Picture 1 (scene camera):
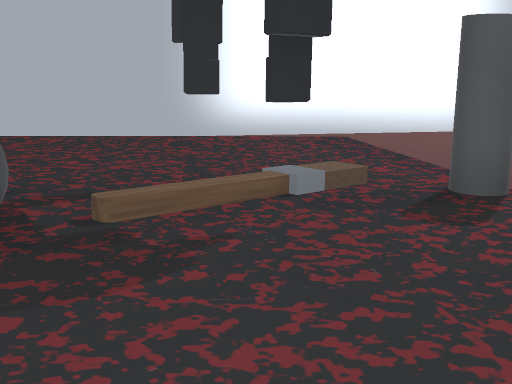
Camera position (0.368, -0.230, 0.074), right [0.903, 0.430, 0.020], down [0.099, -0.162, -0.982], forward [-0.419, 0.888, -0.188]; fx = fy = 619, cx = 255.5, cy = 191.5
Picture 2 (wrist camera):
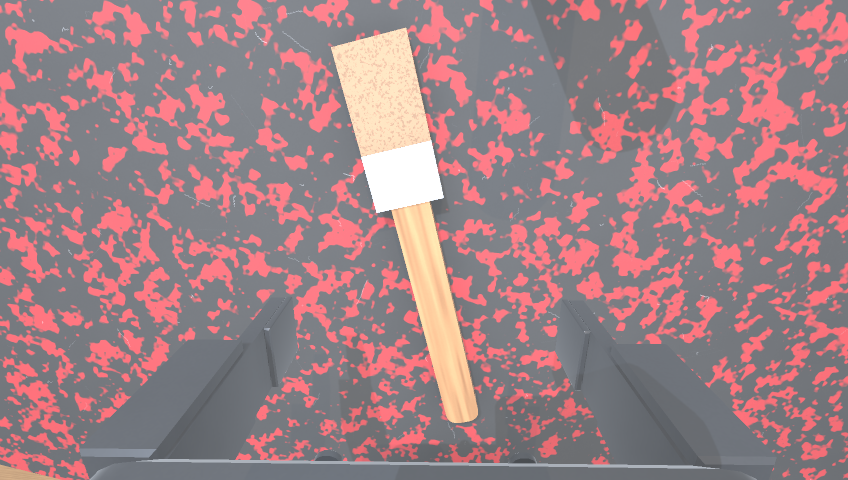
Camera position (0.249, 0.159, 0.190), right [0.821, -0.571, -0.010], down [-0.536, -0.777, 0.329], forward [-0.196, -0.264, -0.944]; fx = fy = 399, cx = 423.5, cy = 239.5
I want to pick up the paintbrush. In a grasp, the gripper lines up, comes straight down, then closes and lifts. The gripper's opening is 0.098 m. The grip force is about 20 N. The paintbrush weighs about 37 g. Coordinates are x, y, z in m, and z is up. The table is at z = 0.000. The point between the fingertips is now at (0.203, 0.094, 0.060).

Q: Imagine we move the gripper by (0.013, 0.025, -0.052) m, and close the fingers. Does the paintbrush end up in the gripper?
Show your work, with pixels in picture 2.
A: Open fingertips: (315, 213) and (522, 214)
Their height above the table: 0.007 m
Way in: clear.
The fingers overlap it by 0.006 m from their tips.
Width at the pads: 0.032 m
Once gripped, the pads press on it about 5° from head-on.
Weight: about 37 g
Center of mass: (418, 231), 0.012 m horizontally from the middle of where it's gripped
The pads can hold that.
Answer: Yes
